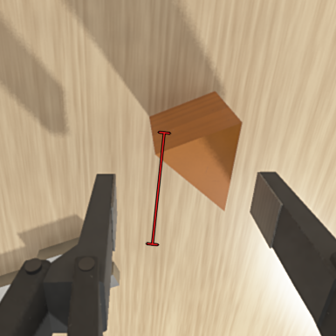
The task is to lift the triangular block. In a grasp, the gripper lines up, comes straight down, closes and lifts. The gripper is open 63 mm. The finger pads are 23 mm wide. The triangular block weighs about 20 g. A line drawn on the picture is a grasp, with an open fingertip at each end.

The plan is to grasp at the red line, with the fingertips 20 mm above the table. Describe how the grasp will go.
A finger hits the triangular block on the way in.
